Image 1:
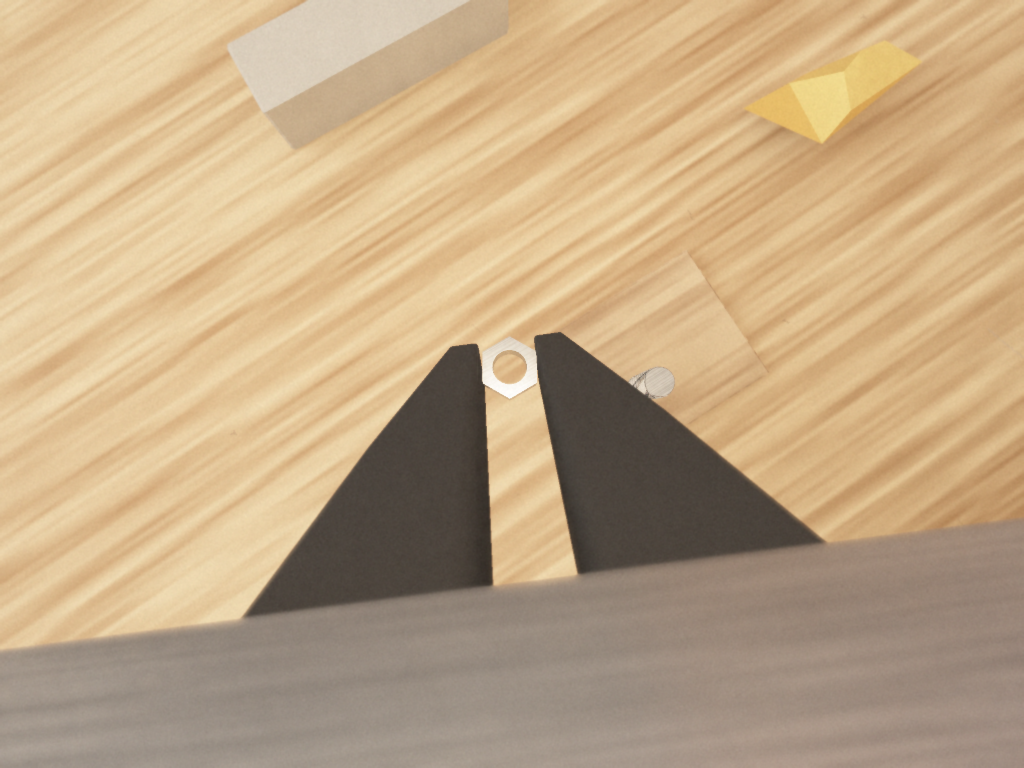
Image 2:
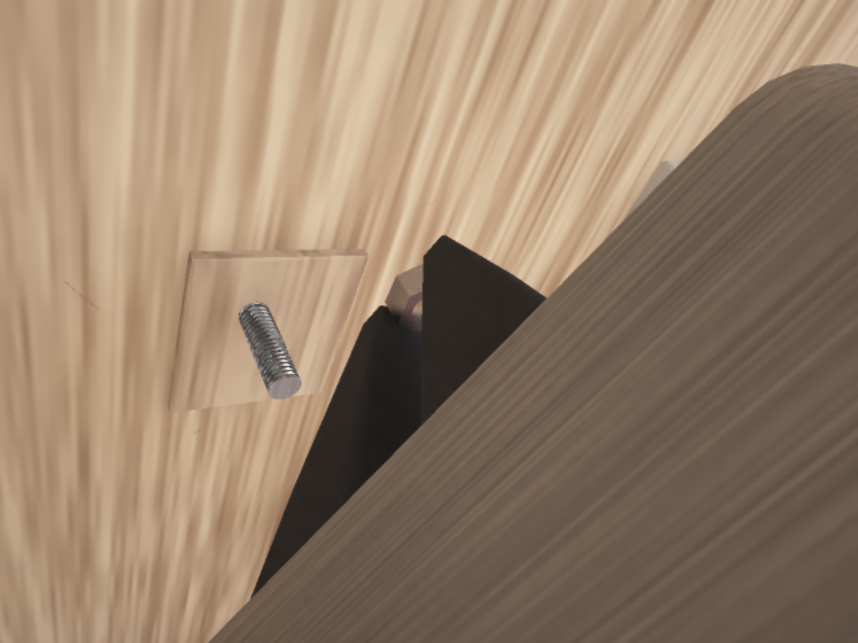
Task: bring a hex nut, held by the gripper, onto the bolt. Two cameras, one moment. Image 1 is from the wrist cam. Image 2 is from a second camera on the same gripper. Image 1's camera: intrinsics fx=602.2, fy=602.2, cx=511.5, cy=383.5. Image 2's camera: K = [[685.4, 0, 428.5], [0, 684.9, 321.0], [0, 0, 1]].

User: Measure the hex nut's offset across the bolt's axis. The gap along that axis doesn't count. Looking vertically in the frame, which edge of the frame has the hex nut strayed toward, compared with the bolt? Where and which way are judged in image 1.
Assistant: The top edge
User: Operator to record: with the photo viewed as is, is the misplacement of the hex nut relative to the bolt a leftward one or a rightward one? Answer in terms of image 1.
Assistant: Leftward
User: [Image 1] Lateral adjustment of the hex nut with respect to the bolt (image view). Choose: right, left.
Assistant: Right
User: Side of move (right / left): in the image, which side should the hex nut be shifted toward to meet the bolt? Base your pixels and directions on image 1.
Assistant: Right
